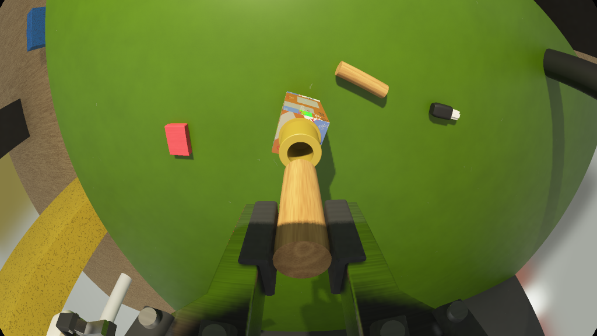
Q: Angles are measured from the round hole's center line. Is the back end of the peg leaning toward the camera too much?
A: Yes

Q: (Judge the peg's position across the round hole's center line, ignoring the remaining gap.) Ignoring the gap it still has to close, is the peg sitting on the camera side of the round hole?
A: Yes

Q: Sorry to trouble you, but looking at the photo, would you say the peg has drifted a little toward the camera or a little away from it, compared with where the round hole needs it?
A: toward

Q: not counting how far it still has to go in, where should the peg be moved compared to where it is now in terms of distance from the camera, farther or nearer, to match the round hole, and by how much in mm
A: farther, 6.2 mm
